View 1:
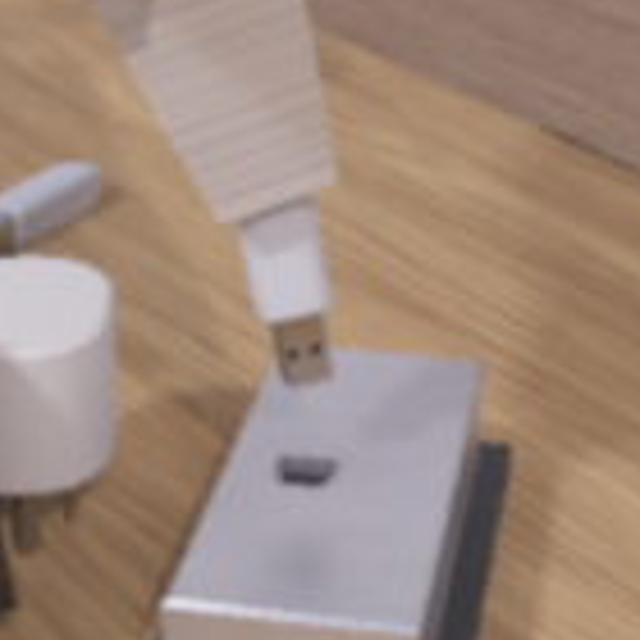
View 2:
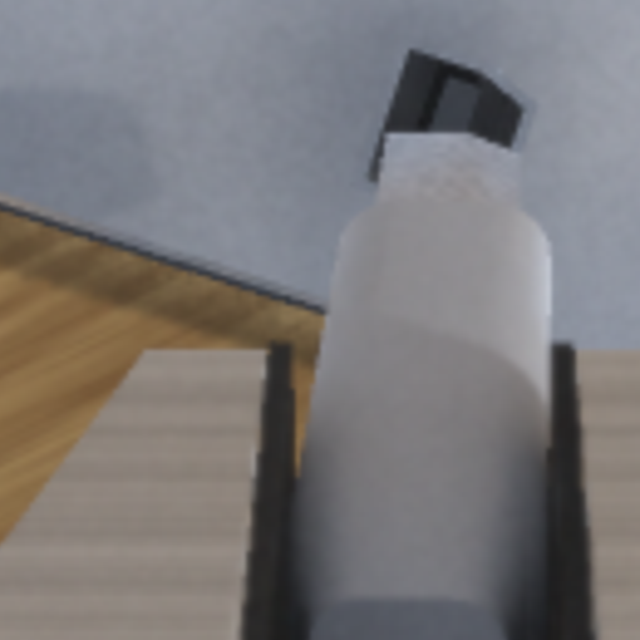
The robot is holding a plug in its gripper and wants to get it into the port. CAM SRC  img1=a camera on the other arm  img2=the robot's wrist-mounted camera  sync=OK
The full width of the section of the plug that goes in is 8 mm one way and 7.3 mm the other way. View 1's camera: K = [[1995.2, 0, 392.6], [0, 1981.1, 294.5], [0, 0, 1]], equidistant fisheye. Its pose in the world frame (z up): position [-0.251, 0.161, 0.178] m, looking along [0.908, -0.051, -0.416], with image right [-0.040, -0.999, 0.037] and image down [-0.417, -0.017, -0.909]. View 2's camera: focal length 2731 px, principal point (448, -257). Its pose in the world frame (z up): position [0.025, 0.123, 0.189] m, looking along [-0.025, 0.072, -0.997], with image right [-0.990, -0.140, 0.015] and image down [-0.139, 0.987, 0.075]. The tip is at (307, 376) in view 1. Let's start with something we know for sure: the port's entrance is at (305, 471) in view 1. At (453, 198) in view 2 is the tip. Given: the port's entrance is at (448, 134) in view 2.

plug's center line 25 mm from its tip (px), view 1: (277, 225)
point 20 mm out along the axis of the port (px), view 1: (307, 357)
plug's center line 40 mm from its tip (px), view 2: (415, 615)
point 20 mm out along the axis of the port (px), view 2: (453, 214)
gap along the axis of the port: 17 mm
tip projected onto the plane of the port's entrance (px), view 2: (449, 132)
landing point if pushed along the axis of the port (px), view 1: (305, 472)

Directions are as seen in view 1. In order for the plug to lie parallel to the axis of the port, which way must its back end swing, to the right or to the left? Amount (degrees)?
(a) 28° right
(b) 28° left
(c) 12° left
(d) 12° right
d

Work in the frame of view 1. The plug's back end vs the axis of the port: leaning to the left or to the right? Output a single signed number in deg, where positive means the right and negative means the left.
-12

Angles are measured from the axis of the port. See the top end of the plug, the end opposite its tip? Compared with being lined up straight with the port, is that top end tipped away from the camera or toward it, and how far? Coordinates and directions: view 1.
Away from the camera, 2 degrees.

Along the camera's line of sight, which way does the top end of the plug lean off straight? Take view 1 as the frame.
Away from the camera

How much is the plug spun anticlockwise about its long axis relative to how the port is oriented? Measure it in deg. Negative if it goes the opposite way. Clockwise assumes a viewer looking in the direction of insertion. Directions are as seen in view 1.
19

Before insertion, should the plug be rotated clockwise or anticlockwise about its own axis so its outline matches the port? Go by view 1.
clockwise

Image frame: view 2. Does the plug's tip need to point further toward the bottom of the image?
Yes
